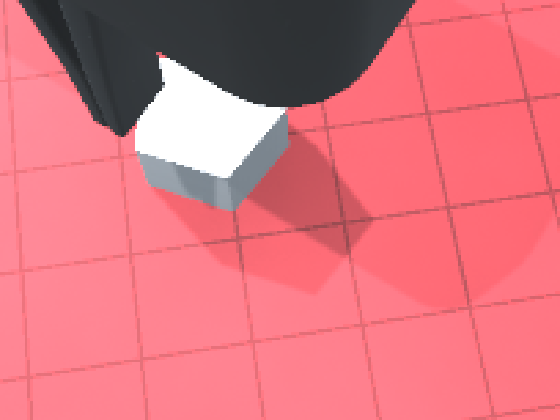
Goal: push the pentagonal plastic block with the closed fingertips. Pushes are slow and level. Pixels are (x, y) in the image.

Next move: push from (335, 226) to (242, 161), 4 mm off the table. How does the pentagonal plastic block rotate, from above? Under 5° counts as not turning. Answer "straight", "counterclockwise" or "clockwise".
straight

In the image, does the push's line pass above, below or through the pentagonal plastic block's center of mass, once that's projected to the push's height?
Through it

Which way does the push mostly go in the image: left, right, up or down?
left
